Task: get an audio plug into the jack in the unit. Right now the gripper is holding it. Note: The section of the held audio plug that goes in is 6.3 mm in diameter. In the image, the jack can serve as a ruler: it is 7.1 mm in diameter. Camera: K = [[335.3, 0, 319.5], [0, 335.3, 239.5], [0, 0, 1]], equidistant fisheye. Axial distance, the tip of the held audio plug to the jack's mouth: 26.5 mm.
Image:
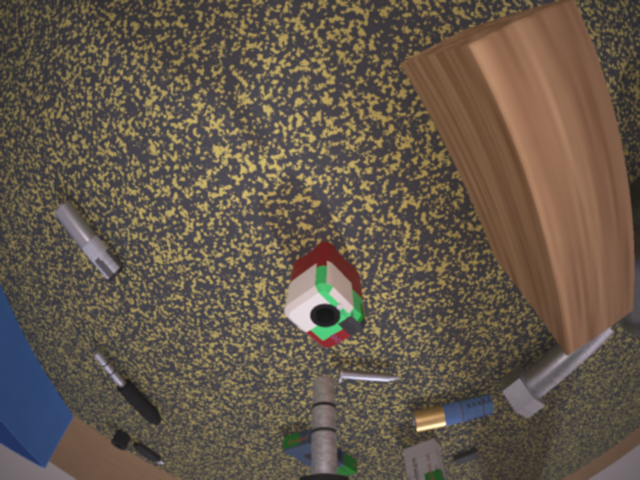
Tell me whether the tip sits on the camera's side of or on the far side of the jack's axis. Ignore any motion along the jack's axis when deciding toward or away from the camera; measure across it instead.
Far side
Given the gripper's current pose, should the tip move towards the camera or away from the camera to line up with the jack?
Towards
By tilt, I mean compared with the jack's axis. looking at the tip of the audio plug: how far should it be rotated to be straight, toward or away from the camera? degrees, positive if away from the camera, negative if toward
+9°
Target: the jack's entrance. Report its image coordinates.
[325, 315]
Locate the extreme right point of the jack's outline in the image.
[335, 316]
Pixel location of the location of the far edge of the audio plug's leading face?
[323, 383]
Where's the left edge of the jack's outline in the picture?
[314, 315]
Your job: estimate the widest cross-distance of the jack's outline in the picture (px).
21 px
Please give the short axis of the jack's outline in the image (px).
16 px
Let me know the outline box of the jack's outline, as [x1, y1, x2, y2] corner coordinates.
[314, 307, 335, 323]
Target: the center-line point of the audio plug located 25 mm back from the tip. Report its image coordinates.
[324, 461]
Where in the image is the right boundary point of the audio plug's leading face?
[331, 379]
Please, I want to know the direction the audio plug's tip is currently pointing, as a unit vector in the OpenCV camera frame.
[0.00, -0.57, 0.82]
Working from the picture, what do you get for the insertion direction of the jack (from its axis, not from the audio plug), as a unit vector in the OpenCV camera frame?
[0.03, -0.44, 0.90]
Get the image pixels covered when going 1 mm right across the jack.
2.9
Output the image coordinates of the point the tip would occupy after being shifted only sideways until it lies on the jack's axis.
[323, 373]
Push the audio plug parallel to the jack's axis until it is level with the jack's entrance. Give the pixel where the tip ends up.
[325, 321]
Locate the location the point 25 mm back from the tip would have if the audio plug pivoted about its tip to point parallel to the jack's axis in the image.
[321, 455]
